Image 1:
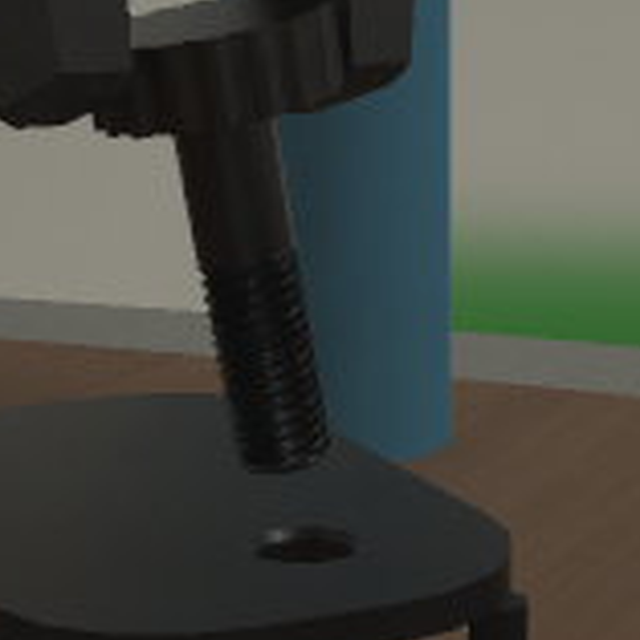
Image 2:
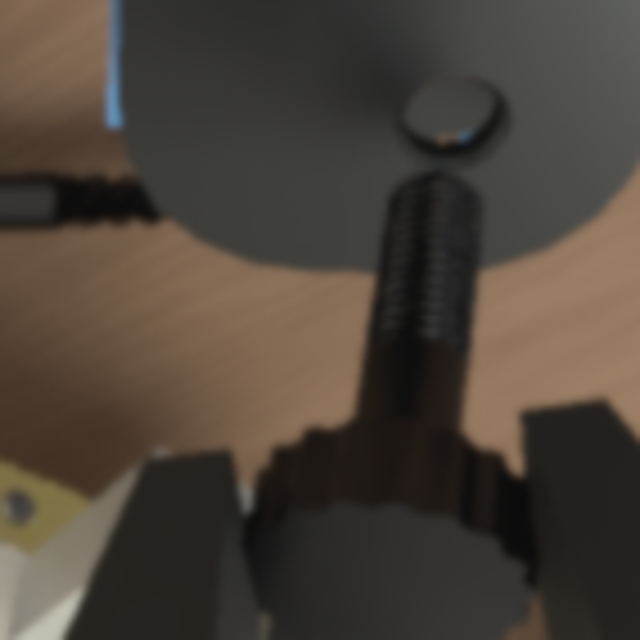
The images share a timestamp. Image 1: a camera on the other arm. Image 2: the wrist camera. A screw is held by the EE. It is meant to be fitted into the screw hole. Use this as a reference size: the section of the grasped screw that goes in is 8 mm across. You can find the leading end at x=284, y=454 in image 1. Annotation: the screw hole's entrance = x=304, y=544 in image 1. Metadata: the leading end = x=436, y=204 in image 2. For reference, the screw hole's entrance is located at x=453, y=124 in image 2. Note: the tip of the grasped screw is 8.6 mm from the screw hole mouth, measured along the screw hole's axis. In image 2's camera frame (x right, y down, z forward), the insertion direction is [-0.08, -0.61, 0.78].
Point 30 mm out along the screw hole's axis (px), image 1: x=298, y=188
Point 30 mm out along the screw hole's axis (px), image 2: x=513, y=378
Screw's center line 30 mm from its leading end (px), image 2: x=395, y=512
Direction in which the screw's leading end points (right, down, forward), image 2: [0.14, -0.67, 0.73]
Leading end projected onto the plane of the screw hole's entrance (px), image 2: x=423, y=142
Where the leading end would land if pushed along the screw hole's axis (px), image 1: x=287, y=554
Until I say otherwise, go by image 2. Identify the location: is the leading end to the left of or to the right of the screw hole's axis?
Left
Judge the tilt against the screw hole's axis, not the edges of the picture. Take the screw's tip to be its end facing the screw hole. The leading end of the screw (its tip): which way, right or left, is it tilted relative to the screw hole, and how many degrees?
Right, 13°
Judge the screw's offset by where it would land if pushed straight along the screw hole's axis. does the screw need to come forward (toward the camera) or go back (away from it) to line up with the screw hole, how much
forward, 1.1 mm
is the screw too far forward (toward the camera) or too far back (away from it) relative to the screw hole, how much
too far back, 1.1 mm
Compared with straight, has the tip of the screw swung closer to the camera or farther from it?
closer
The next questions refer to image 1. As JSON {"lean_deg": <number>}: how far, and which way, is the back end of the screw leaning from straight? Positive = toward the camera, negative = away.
{"lean_deg": 10}
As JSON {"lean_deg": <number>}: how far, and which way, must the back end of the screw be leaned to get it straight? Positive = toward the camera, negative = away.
{"lean_deg": -10}
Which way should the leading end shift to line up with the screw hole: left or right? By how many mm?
Right, 1.5 mm
